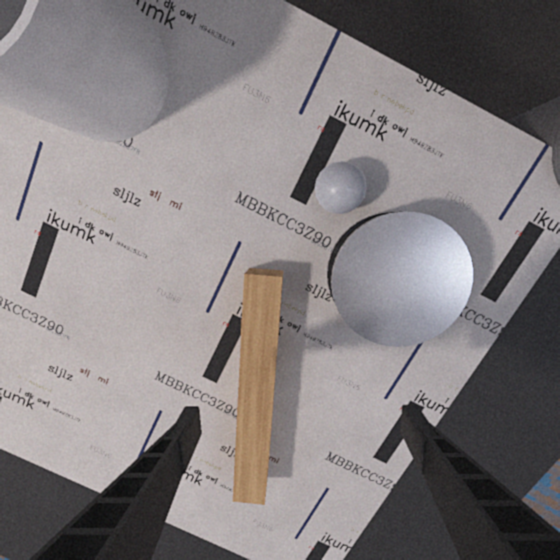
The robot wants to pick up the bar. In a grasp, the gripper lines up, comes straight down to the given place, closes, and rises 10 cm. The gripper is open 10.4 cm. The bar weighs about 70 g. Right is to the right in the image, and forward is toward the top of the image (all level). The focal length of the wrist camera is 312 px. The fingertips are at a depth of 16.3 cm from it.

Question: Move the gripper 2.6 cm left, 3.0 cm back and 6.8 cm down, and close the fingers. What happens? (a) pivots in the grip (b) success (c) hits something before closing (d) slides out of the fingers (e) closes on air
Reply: b

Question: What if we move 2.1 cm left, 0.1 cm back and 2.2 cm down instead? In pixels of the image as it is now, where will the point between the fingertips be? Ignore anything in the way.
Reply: (262, 396)

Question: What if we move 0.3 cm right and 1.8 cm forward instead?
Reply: (304, 389)

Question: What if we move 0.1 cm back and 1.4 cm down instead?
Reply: (298, 405)

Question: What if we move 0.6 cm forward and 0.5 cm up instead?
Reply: (299, 415)
